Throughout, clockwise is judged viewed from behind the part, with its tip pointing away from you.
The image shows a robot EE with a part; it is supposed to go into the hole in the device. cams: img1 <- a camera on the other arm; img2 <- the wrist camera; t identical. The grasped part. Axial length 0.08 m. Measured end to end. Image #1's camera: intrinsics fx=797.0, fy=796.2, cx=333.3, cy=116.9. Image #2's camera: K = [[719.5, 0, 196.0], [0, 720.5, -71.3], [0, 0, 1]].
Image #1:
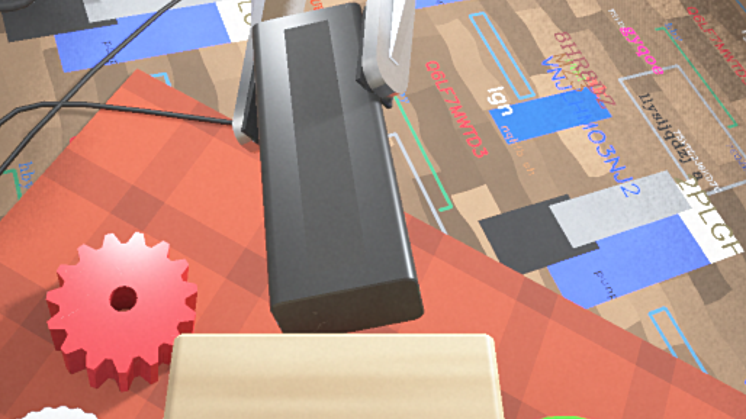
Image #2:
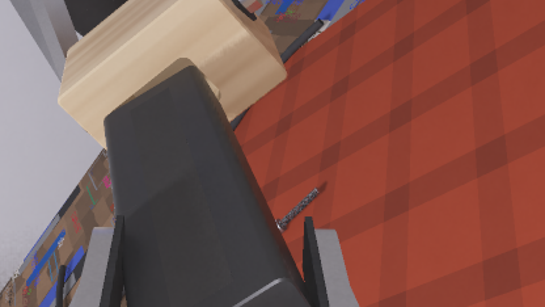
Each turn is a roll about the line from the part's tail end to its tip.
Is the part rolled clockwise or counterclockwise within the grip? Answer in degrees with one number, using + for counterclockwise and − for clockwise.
29

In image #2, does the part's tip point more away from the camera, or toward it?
away

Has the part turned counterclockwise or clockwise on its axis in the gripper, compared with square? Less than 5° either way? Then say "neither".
counterclockwise
